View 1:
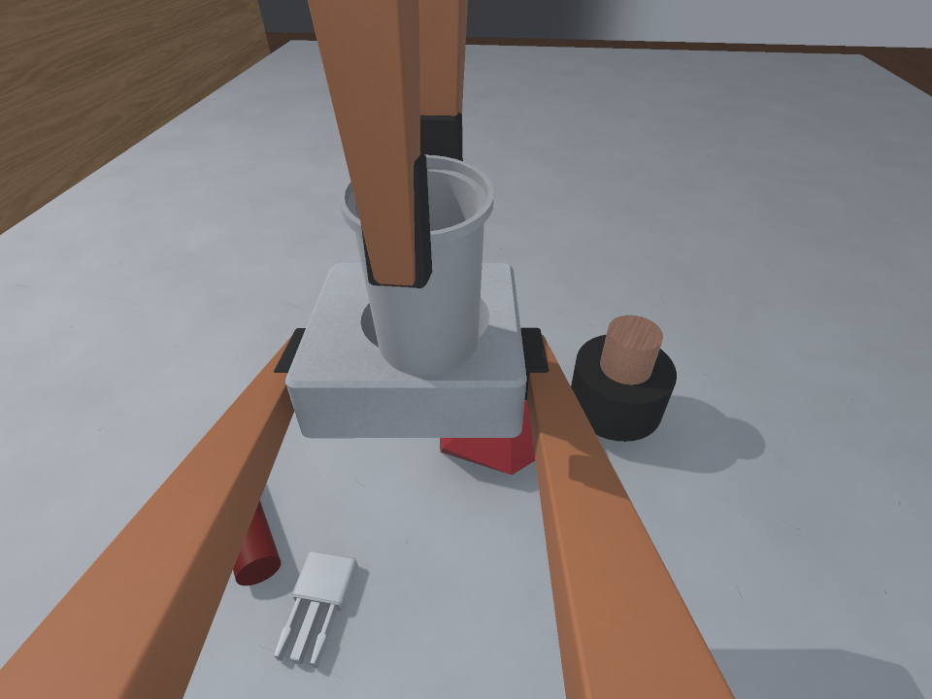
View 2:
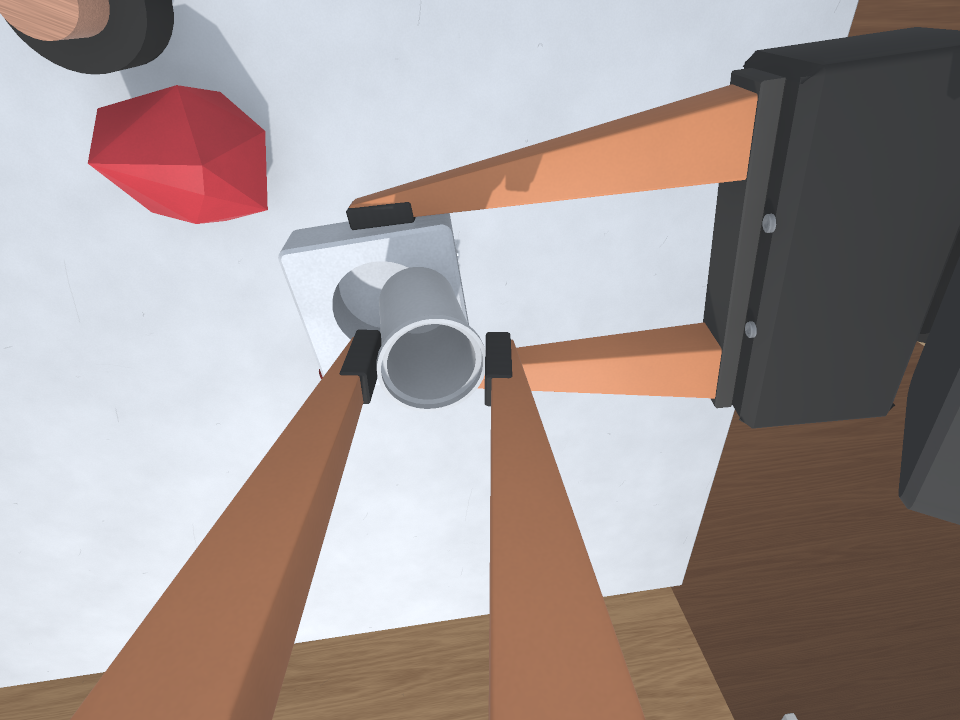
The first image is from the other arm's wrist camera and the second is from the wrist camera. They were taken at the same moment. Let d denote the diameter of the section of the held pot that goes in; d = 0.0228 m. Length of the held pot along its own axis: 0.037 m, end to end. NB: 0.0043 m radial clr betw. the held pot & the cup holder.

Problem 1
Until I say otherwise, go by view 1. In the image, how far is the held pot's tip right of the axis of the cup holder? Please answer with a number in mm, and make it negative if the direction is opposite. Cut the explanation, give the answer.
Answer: 0

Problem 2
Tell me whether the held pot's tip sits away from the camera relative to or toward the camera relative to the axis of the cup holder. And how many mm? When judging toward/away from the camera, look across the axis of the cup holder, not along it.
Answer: toward, 10 mm

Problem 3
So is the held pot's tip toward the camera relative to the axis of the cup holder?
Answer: yes

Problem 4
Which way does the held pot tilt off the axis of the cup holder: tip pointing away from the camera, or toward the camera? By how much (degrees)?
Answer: away, 7.1°

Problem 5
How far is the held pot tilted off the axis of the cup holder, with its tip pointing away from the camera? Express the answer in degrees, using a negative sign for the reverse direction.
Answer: 7.1
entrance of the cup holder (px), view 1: [425, 315]
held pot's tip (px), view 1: [428, 337]
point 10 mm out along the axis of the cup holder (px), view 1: [423, 281]
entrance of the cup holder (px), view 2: [384, 309]
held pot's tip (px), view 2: [417, 302]
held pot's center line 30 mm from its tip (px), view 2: [429, 353]
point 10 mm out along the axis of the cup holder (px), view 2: [382, 325]
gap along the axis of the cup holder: 2 mm
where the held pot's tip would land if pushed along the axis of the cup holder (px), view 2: [417, 299]
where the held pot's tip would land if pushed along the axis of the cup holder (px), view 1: [428, 342]

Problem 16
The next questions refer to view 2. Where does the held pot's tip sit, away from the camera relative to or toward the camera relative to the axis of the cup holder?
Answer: toward

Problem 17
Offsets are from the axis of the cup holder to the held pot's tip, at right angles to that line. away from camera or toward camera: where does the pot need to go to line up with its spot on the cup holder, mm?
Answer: away from camera, 4 mm
